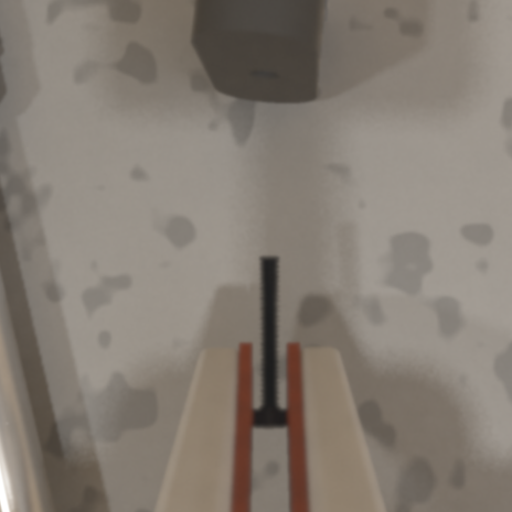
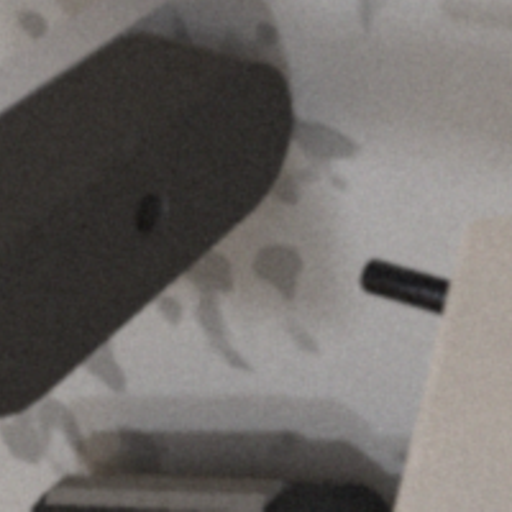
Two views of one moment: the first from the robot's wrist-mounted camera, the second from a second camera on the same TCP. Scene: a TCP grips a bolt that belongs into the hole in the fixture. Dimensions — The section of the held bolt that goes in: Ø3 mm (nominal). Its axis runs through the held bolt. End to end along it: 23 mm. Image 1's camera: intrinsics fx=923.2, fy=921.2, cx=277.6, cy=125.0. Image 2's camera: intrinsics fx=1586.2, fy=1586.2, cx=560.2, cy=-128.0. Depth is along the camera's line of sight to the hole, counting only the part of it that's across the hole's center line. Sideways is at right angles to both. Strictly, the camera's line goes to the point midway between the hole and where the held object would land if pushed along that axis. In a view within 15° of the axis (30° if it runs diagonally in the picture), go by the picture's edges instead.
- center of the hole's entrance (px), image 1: [264, 74]
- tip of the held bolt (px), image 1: [269, 256]
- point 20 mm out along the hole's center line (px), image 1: [250, 210]
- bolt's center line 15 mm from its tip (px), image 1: [269, 368]
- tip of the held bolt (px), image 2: [370, 275]
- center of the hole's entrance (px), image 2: [152, 214]
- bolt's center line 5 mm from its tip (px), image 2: [417, 289]
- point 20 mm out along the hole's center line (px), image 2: [329, 270]
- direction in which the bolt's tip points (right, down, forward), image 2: [-0.84, -0.09, 0.54]
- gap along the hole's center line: 26.4 mm
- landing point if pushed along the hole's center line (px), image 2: [127, 199]
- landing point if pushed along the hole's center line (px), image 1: [287, 72]
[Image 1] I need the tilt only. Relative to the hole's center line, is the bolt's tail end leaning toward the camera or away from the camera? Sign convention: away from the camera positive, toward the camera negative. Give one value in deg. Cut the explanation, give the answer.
-6
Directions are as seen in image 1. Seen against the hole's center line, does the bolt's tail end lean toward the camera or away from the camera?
toward
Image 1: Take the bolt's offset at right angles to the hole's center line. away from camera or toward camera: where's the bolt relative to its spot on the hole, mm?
toward camera, 3.0 mm
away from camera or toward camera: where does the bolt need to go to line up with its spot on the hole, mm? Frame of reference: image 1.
away from camera, 3.0 mm
